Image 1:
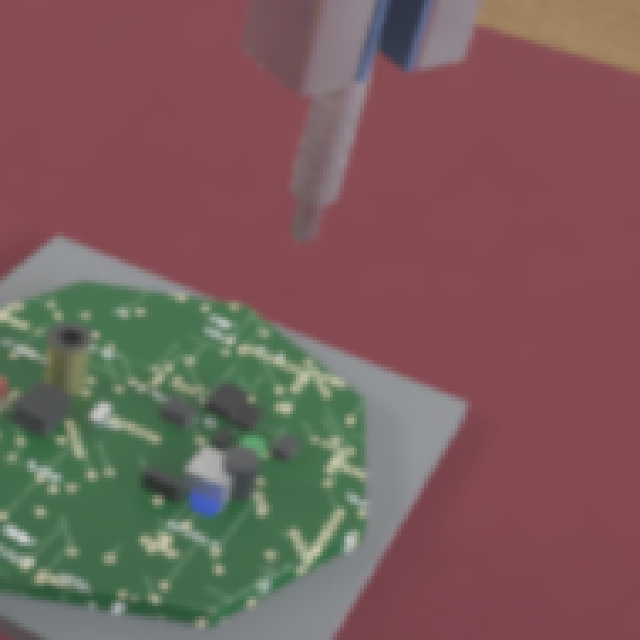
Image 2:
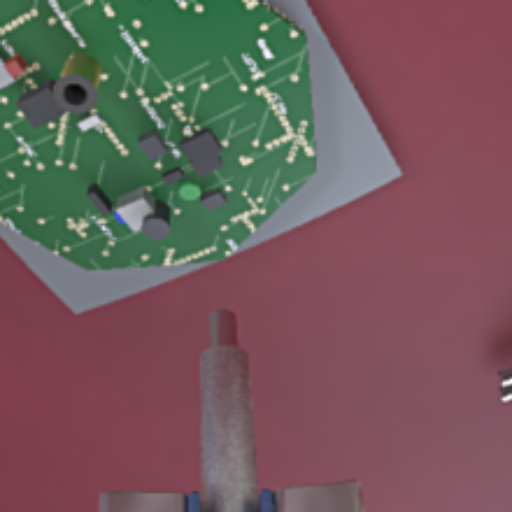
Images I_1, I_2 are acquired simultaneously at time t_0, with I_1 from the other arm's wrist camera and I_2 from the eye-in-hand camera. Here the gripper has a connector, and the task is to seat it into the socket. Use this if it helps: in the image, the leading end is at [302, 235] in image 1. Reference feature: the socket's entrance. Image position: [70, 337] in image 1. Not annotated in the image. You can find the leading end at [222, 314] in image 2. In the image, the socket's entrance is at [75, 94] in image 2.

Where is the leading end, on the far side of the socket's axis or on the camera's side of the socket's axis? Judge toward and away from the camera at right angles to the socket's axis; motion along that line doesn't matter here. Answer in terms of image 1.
Camera's side

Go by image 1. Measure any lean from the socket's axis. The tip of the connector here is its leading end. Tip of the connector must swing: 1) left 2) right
2

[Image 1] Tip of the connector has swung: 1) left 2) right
1

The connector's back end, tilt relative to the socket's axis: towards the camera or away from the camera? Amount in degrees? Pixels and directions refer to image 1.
Towards, 4°

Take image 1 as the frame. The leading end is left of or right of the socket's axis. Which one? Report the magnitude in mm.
Right, 44.1 mm

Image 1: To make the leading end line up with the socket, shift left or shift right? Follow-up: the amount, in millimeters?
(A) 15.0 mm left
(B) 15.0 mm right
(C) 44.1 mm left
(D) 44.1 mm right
C
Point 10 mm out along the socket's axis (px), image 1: [73, 299]
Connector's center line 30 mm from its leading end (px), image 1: [335, 107]
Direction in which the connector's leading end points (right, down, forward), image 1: [-0.15, 0.83, 0.54]
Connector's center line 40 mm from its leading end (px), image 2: [230, 493]
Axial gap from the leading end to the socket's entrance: 37.1 mm
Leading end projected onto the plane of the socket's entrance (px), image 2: [217, 202]
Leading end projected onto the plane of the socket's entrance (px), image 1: [275, 384]

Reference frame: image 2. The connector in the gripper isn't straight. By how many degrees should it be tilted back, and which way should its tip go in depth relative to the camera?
5°, tip away from the camera

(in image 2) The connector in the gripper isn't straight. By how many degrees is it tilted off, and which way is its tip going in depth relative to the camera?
5°, tip toward the camera
